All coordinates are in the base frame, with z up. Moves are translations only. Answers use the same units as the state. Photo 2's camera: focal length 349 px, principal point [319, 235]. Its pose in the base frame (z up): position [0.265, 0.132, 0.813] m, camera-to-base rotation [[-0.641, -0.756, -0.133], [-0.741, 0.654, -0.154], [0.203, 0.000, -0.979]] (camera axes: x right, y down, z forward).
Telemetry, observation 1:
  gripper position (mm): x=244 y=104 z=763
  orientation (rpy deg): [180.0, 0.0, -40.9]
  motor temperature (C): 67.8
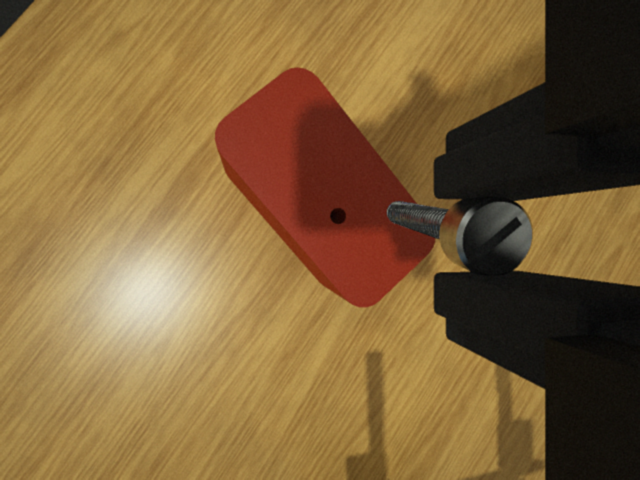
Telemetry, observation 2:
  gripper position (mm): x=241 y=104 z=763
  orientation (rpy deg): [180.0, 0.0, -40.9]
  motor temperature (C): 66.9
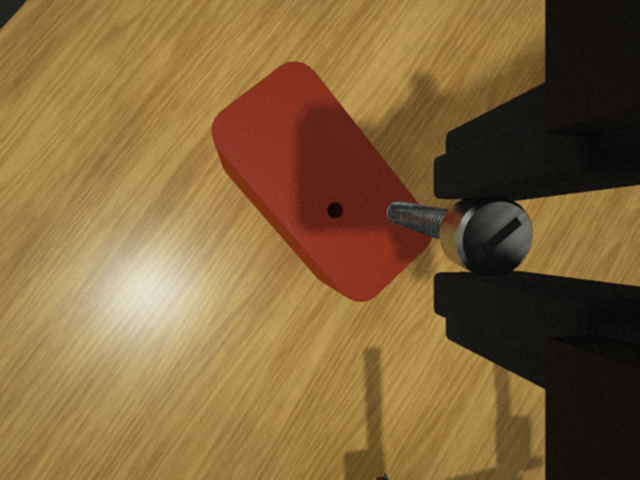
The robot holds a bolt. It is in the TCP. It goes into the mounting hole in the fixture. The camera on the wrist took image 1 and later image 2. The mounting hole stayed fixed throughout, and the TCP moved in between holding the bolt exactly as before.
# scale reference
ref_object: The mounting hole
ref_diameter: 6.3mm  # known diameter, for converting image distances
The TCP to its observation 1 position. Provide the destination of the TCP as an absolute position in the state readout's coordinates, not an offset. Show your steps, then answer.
Now at x=241 y=104 z=763
Move by x=3 y=0 z=0
x: 241 + 3 = 244
y: 104 + 0 = 104
z: 763 + 0 = 763
Final answer: x=244 y=104 z=763

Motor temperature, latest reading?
66.9 C

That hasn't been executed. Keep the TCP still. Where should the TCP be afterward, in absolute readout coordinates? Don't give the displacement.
x=241 y=104 z=763
